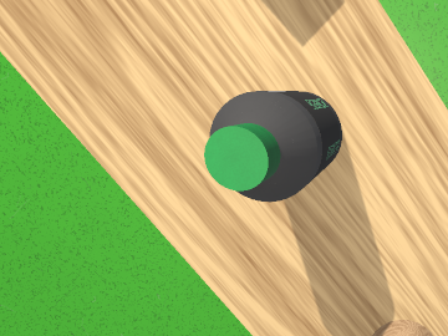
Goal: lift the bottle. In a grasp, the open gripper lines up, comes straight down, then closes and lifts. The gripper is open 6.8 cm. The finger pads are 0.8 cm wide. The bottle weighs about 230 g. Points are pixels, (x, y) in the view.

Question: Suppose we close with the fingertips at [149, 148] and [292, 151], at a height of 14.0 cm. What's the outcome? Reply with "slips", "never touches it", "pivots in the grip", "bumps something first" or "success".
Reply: success
